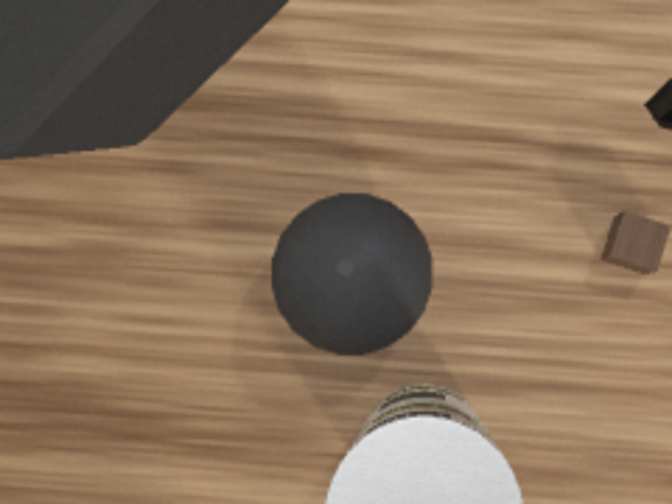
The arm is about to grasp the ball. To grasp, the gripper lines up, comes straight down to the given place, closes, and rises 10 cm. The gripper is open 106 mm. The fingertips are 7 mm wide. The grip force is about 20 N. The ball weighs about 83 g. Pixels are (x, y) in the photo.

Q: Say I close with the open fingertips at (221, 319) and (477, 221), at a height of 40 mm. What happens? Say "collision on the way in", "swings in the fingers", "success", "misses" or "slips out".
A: success
